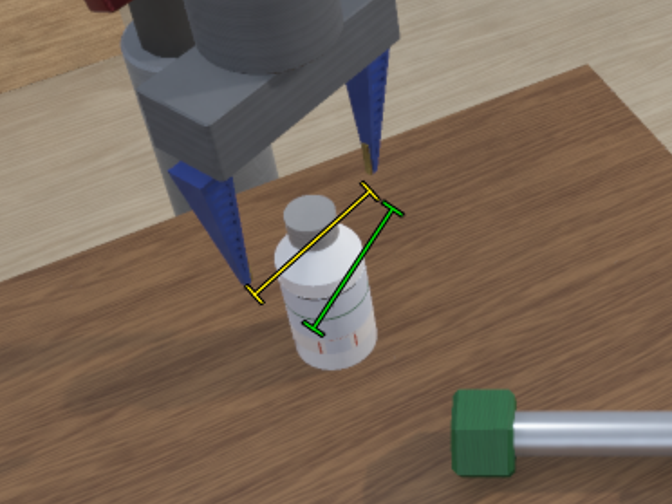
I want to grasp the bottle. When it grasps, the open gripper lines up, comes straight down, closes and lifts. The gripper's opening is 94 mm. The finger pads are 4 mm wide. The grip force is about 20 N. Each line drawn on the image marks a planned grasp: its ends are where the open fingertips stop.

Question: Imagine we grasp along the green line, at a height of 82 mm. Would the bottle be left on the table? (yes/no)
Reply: yes
